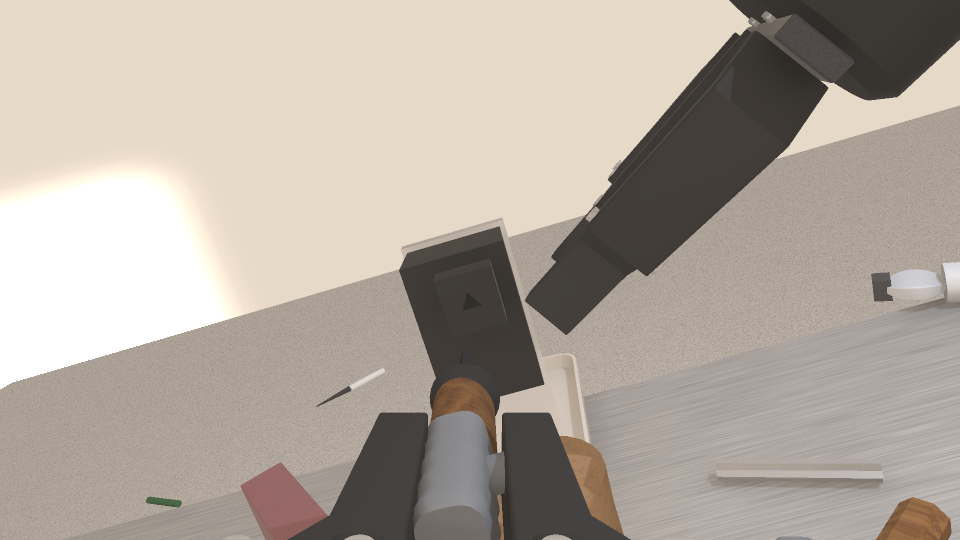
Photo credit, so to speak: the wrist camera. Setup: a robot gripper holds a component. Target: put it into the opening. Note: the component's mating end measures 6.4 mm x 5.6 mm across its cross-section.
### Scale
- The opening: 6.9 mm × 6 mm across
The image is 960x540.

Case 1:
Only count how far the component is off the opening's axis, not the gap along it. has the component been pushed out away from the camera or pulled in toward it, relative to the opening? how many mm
pushed out away from the camera, 0.9 mm
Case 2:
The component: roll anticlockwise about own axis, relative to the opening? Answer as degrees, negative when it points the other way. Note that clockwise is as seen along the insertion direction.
-2
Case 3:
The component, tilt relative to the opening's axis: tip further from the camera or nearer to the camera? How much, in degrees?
2° further
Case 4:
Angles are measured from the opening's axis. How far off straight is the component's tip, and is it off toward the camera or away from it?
2°, away from the camera
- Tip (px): (466, 361)
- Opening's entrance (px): (470, 303)
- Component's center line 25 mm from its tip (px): (464, 402)
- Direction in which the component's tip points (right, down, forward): [0.00, -0.23, 0.97]
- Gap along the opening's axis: 47.0 mm
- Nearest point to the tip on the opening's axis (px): (469, 357)
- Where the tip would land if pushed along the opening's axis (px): (468, 305)
